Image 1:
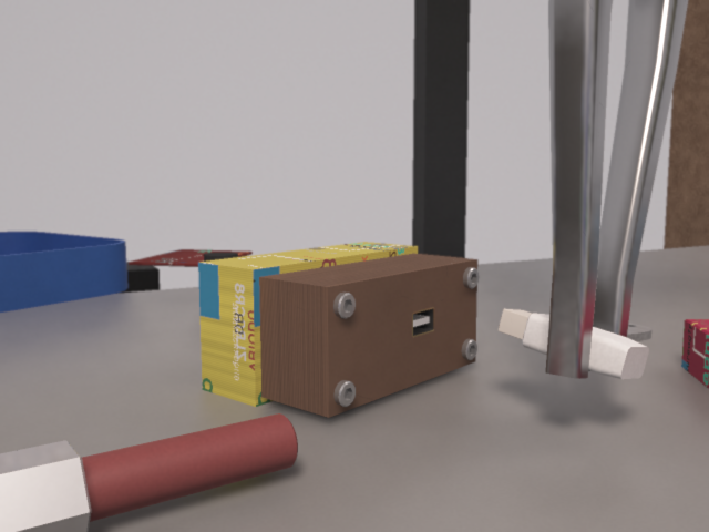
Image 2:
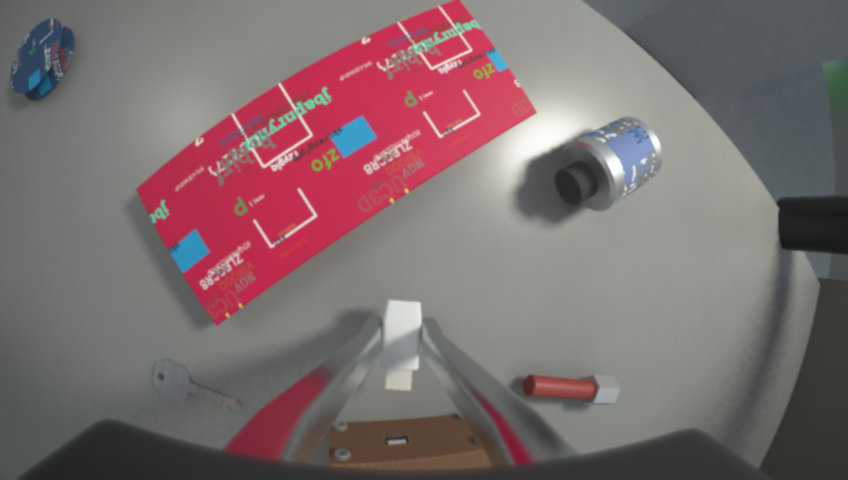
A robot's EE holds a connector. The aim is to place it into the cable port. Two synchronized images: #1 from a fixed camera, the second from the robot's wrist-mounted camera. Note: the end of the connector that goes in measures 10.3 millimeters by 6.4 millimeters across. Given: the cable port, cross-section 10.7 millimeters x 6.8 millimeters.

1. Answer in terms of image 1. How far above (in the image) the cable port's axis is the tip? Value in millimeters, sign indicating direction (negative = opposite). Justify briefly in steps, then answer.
Tip at [510, 320], cable port at [423, 321]
Gap along the axis ≈ 29.2 mm
Pushed straight in, it lands at [424, 307]
Its miss has a component of 14.8 px up in the image
Scale that way ≈ 3.29 px/mm
Offset = 14.8 / 3.29 = 4.5 mm
=> 4.5

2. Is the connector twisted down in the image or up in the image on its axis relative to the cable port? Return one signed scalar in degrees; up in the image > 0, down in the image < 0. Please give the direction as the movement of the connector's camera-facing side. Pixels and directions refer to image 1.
10

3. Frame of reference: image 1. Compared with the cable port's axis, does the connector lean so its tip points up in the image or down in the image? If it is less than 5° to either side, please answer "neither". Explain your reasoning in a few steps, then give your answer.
Tip at [510, 320]
30 mm back along its center line: [610, 354]
If it were straight, that would be at [616, 336]
The difference has a component of 18.5 px down in the image
At about 3.99 px/mm, that's 18.5 / 3.99 = 4.6 mm
Its back end leans asin(4.6 / 30) = 9° that way, so its tip points up in the image
=> up

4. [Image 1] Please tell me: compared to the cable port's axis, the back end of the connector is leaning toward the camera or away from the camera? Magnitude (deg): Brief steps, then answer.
If it were straight, the connector would be seen about 62° from end-on
It's seen about 60° from end-on
Its back end leans 62 - 60 = 2° toward the camera, so its tip points away from the camera
=> toward, 2°
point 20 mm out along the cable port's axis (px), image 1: [480, 331]
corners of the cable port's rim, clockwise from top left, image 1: [413, 313], [433, 308], [433, 329], [412, 335]
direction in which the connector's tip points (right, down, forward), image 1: [-0.69, -0.23, 0.68]
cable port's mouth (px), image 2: [396, 439]
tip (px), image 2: [397, 387]
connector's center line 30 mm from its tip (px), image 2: [402, 317]
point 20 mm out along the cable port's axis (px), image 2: [396, 402]
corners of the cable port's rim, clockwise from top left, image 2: [384, 436], [407, 435], [410, 442], [386, 444]
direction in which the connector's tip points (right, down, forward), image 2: [-0.07, 0.99, -0.11]
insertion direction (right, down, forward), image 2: [-0.02, 1.00, 0.04]
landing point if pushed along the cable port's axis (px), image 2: [397, 445]

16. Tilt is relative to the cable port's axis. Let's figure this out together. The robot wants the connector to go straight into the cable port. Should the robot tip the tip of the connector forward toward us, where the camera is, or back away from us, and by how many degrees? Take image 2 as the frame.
Back away from us, 9 degrees.

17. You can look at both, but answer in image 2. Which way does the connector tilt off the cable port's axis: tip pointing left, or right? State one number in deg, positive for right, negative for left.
-3

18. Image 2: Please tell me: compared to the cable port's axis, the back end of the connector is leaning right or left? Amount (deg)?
right, 3°
